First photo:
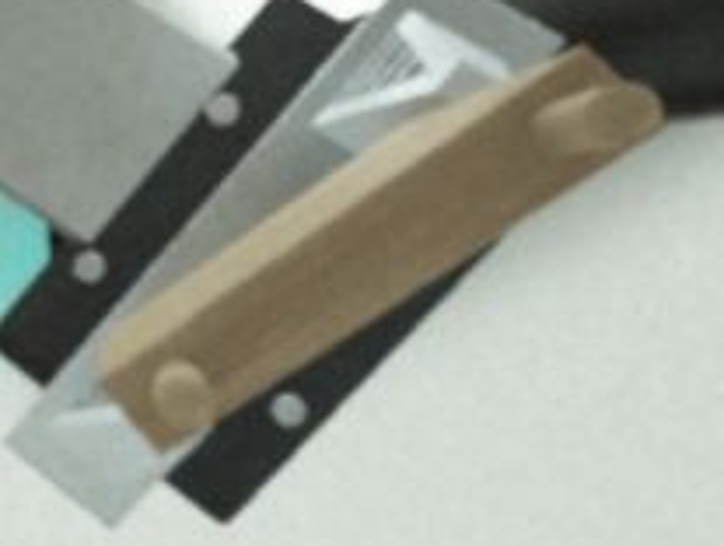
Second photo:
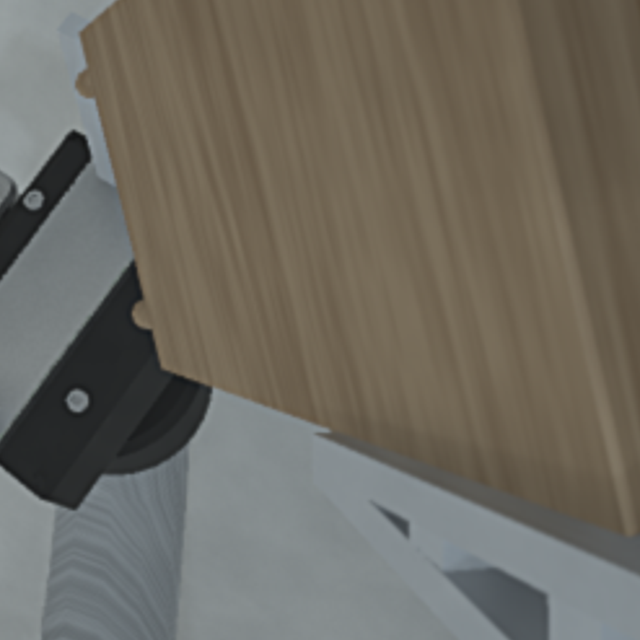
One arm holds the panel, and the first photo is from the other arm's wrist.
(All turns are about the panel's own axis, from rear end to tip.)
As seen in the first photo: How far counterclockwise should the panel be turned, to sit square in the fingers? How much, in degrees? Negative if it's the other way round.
14
